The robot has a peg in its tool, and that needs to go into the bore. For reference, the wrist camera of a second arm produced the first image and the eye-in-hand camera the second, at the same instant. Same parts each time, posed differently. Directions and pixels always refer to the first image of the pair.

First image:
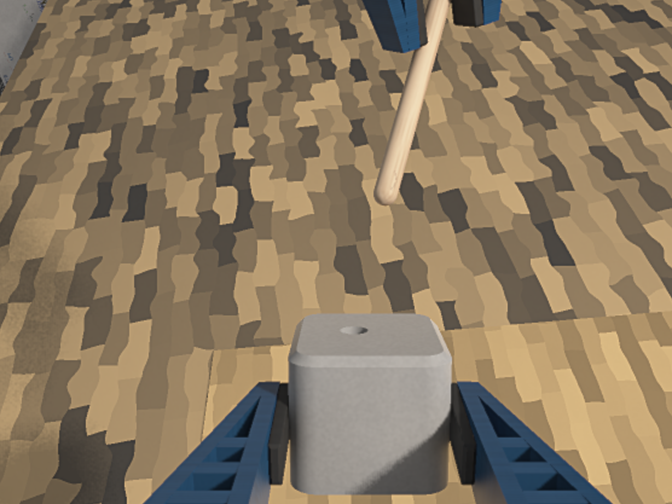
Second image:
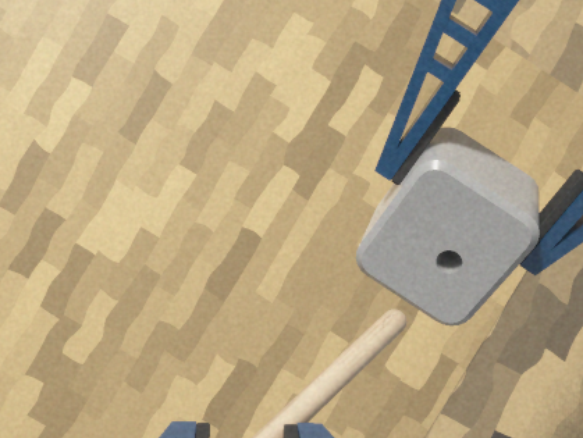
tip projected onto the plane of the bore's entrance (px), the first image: (381, 324)

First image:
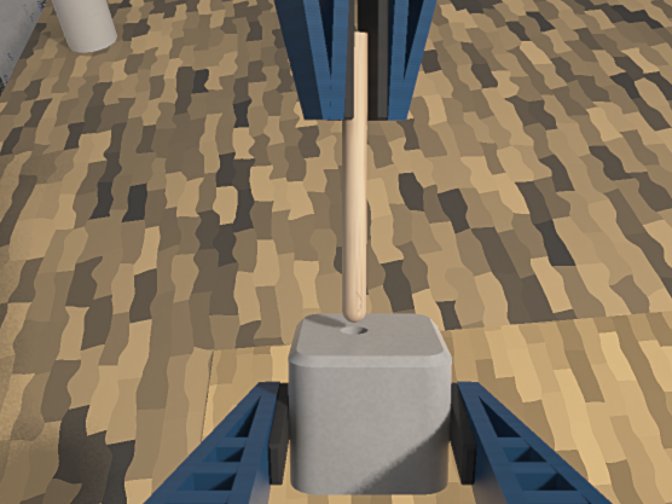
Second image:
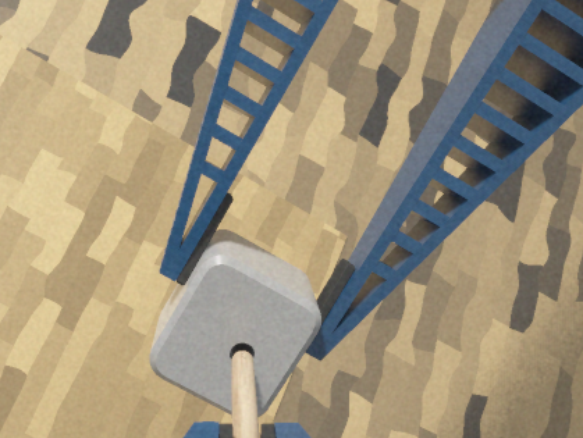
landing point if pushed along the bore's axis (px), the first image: (354, 330)
